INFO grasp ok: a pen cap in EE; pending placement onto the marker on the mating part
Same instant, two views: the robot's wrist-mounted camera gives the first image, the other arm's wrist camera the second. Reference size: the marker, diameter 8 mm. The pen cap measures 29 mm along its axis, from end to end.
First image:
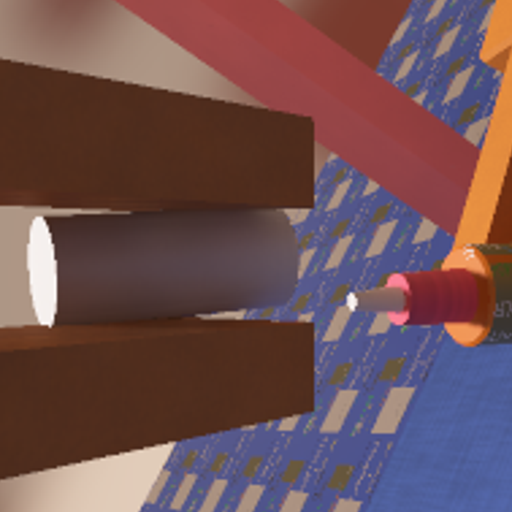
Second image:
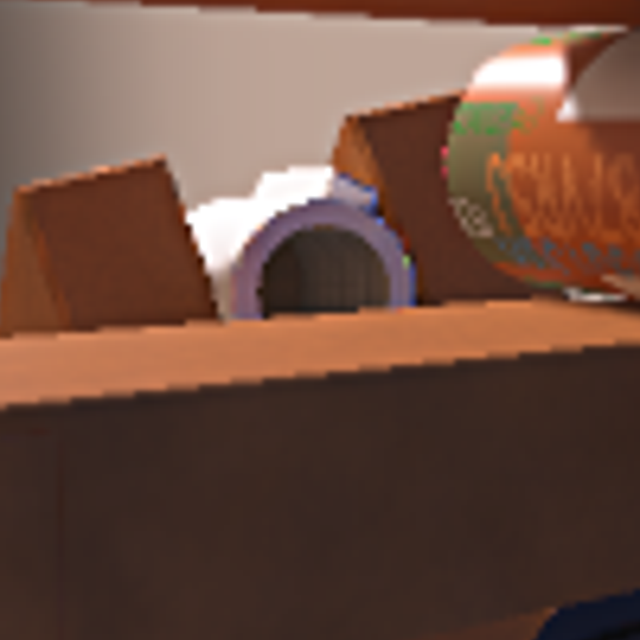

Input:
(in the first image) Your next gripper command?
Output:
Swing the pen cap's tail end 2° toward the top of the picture, pivoting on its leading end. Move the pen cap 6.3 mm toward the bottom of the picture and 8.0 mm away from the viewer. Then guide it straight on.
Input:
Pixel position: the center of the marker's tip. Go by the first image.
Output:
(351, 301)
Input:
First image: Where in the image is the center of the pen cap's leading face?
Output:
(278, 256)
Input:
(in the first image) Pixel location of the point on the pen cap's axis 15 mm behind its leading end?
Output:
(162, 264)
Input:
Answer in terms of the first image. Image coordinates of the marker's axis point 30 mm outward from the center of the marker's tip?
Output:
(137, 313)
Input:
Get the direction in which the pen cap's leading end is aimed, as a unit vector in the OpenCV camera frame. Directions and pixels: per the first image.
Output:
[0.89, -0.07, 0.46]
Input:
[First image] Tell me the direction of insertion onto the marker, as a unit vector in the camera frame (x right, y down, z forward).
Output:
[0.90, -0.04, 0.43]
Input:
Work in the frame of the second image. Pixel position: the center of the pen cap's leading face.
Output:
(324, 291)
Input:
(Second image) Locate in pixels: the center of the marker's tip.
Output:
(462, 159)
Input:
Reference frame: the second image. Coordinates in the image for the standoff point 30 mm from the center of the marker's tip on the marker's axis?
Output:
(328, 157)
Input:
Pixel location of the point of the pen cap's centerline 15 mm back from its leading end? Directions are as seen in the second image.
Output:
(274, 286)
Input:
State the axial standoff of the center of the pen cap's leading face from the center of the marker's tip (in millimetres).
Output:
14.1
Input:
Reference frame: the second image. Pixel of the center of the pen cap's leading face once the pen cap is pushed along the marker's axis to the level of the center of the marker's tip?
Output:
(388, 302)
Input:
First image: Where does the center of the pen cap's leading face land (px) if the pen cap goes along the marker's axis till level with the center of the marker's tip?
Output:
(378, 252)
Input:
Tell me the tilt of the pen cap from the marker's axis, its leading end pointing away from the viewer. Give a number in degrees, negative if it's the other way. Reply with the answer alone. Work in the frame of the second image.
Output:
-2
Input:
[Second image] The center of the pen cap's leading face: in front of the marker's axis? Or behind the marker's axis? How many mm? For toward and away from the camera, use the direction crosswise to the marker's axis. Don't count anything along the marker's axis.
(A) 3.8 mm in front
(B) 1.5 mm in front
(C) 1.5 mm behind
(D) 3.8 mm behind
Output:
A
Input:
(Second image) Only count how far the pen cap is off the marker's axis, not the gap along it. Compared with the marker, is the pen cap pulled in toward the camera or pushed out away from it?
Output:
Pulled in
